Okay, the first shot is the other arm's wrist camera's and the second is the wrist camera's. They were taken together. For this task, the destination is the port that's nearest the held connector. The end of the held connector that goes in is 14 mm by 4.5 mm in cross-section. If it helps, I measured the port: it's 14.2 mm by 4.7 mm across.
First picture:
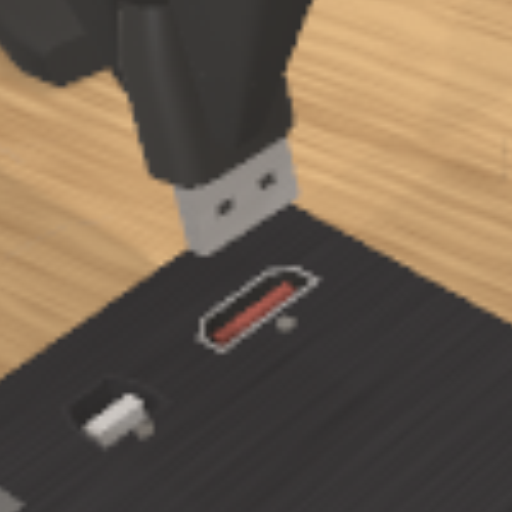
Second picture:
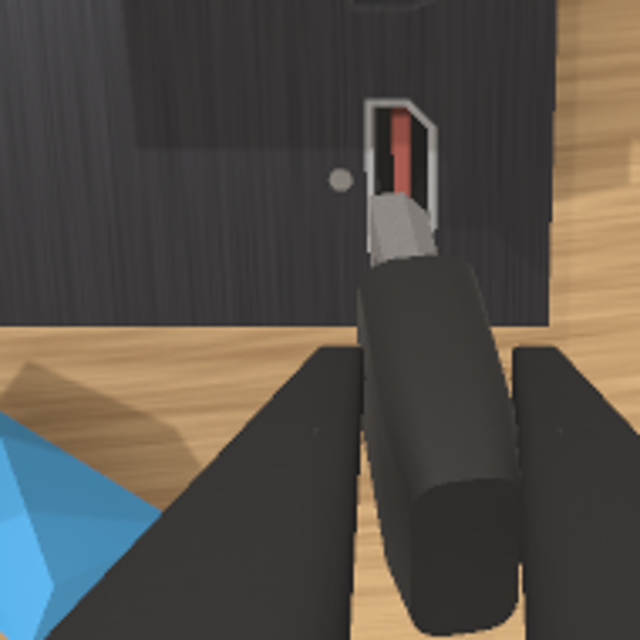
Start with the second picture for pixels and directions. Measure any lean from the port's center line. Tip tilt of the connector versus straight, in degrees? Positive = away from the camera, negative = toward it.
-2°

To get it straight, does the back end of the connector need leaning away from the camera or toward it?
Toward the camera

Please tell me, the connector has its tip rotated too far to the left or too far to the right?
Too far to the left.
